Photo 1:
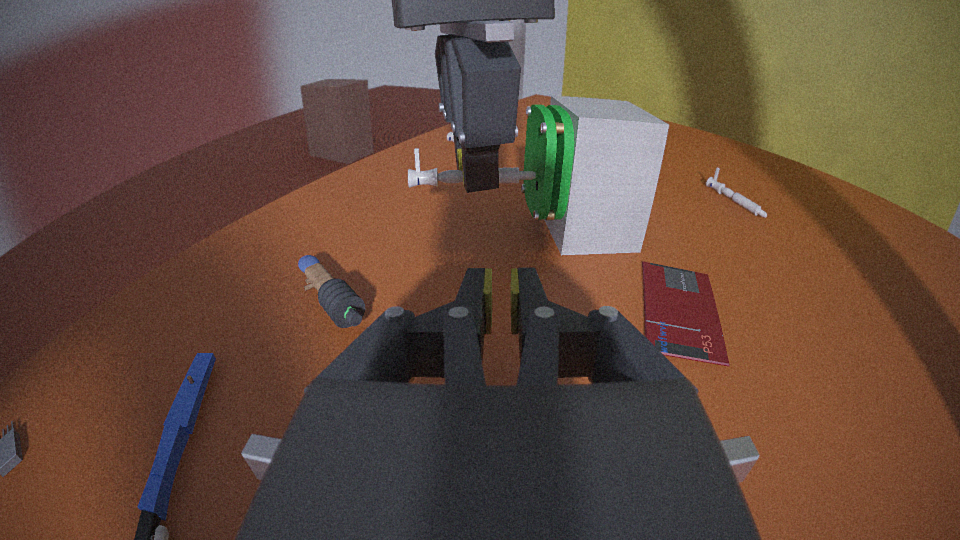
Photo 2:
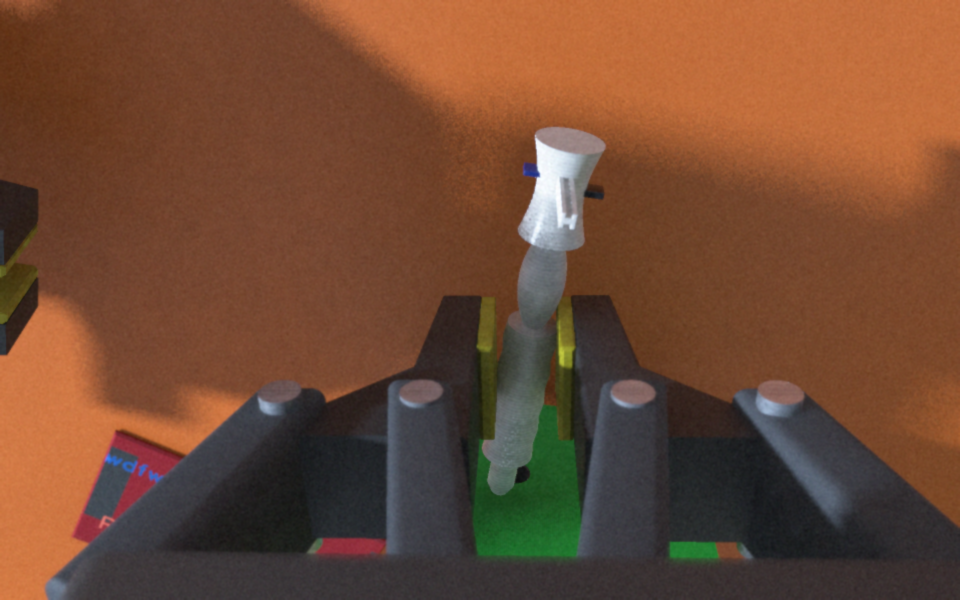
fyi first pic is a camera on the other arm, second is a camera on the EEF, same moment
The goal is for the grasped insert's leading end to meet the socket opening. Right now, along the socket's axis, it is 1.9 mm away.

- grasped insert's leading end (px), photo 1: [535, 175]
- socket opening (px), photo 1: [536, 185]
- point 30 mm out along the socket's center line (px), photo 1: [472, 186]
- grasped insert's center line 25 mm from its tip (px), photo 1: [479, 175]
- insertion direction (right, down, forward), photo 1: [0.99, -0.04, 0.09]
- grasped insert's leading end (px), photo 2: [499, 489]
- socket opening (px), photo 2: [514, 472]
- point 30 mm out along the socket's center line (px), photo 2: [539, 314]
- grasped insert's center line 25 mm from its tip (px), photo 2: [526, 355]
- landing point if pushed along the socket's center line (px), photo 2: [497, 498]
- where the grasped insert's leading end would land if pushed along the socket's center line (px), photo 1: [539, 175]

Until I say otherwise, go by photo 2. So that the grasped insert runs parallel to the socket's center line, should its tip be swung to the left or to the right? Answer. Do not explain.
right

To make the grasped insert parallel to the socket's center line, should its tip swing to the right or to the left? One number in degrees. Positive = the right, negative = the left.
2

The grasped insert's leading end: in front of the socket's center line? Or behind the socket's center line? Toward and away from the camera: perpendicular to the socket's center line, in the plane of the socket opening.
in front

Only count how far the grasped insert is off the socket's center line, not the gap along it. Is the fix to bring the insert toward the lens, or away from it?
Away from the lens, 6 mm.

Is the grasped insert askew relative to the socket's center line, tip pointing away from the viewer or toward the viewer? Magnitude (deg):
1 degree toward

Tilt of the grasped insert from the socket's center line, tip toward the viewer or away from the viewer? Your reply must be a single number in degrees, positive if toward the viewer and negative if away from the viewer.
1

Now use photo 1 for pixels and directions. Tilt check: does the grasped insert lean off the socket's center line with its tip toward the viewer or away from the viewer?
toward

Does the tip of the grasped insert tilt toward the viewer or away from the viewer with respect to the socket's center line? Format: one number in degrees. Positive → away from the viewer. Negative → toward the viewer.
-3
